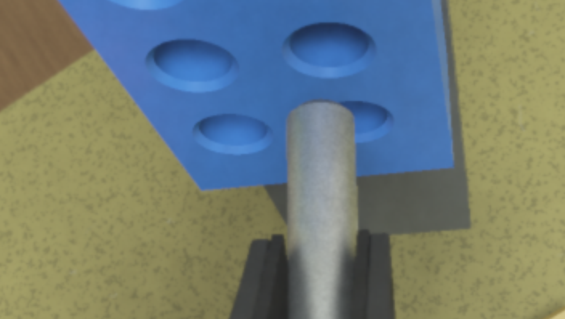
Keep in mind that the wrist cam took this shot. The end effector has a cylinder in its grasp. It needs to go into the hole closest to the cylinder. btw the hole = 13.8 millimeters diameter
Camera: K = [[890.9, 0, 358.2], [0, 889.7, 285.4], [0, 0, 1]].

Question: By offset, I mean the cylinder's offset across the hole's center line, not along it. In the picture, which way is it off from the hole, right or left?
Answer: left

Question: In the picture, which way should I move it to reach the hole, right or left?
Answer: right

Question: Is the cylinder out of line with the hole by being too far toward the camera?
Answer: No
